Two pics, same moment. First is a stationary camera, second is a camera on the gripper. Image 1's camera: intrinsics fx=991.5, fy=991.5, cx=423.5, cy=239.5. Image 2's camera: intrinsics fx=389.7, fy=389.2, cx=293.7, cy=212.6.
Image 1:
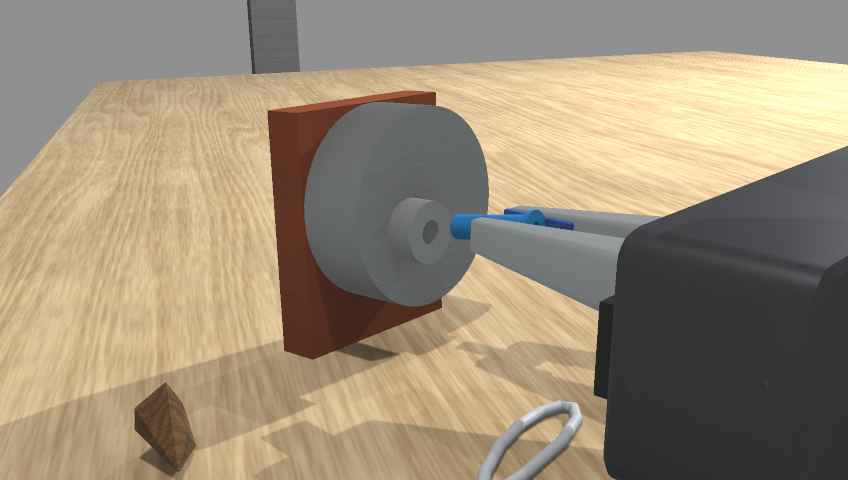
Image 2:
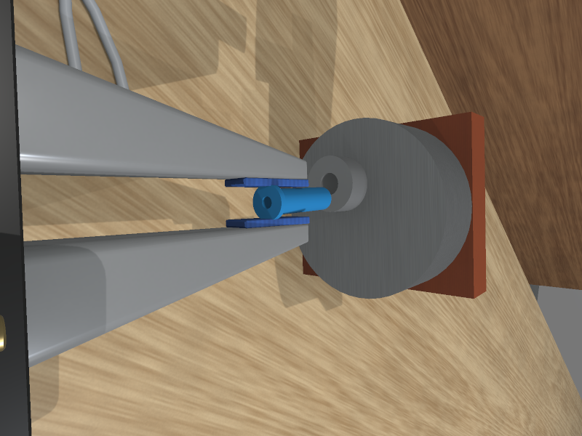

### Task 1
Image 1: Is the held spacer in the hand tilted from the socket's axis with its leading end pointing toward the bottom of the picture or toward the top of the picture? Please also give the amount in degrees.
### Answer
7° down
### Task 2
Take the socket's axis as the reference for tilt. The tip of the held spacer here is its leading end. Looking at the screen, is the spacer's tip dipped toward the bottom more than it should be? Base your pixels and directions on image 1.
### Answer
Yes
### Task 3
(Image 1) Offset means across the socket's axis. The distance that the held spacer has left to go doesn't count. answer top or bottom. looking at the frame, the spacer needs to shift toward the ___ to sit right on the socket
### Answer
bottom
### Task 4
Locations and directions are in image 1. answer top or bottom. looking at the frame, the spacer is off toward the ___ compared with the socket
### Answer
top
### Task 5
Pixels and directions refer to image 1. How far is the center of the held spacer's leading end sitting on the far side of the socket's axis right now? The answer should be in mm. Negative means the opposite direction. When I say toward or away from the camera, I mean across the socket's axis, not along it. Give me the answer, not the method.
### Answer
4.3
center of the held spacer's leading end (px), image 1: (457, 226)
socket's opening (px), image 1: (430, 232)
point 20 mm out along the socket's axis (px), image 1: (481, 241)
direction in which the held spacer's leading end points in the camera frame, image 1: [-0.76, -0.01, 0.65]
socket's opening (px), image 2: (329, 183)
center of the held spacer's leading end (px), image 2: (321, 198)
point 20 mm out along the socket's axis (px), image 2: (291, 183)
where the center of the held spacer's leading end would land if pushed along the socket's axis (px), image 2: (333, 198)
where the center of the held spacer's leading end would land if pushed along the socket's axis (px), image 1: (441, 224)
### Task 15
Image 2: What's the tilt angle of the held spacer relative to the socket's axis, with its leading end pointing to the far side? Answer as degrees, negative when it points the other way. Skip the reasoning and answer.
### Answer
7
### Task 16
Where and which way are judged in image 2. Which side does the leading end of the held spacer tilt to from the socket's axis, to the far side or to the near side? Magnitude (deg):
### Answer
7° to the far side
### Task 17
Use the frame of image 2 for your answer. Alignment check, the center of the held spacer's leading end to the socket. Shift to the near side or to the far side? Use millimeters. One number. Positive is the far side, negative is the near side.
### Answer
1.9
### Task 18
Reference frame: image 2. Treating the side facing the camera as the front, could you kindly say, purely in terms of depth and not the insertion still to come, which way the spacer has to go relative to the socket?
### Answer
Toward the back
